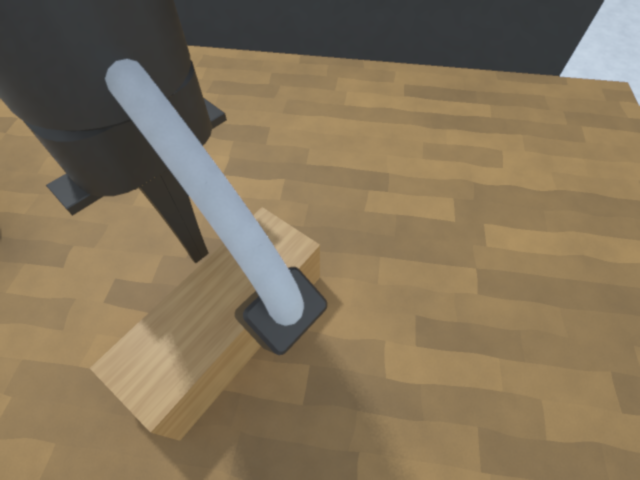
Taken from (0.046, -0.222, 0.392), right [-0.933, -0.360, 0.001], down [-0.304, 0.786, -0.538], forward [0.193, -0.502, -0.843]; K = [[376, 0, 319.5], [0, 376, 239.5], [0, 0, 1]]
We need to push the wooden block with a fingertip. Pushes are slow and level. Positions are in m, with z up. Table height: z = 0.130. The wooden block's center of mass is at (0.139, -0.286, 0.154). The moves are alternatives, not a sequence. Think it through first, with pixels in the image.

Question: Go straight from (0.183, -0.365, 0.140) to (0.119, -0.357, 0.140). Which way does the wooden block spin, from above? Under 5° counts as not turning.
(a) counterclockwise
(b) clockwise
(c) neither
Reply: Center of mass: (224, 315)
Path: (228, 218) to (295, 250)
Looking along the push, its line passes 0.073 m left of the center of mass.
Pushing on the left turns it clockwise.
Answer: b

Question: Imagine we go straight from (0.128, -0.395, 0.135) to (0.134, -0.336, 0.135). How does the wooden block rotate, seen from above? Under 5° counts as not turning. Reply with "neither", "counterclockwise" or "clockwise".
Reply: Center of mass: (224, 315)
Path: (303, 213) to (267, 269)
Looking along the push, its line passes 0.001 m left of the center of mass.
That leaves almost no lever to turn it.
Answer: neither
